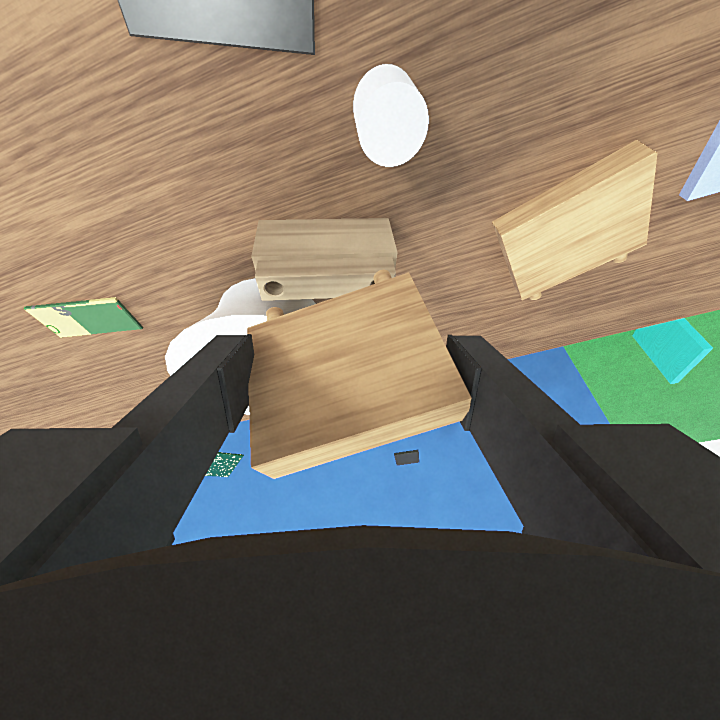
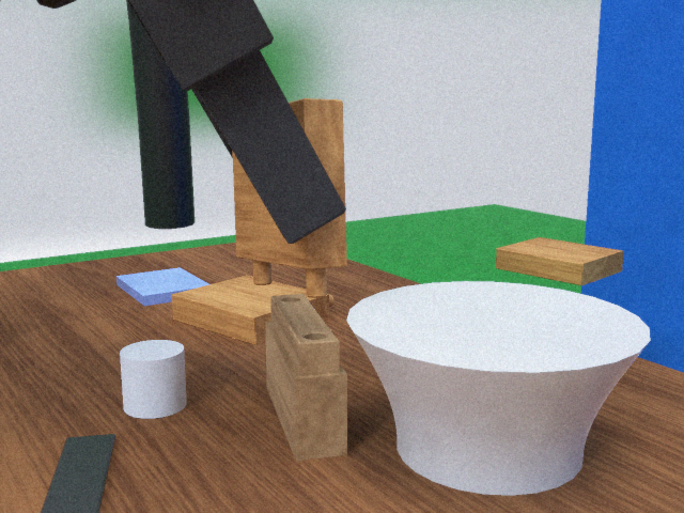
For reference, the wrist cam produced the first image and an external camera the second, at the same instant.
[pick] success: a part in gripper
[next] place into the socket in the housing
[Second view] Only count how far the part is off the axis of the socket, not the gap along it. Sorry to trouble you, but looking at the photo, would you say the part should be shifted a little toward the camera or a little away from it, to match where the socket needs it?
away

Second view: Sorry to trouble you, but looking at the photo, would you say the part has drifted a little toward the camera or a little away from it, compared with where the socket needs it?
toward

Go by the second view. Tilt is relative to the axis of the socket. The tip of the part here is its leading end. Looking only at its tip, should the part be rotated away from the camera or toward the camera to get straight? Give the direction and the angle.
Away from the camera, 8°

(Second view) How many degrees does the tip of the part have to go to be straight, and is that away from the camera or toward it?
8°, away from the camera

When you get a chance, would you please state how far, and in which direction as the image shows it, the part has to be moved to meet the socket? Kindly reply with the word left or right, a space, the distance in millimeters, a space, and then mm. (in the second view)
right 4.6 mm

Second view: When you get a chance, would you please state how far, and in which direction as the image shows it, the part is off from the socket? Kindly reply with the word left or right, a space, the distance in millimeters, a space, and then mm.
left 4.6 mm

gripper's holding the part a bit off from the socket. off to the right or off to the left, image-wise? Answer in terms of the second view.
to the left
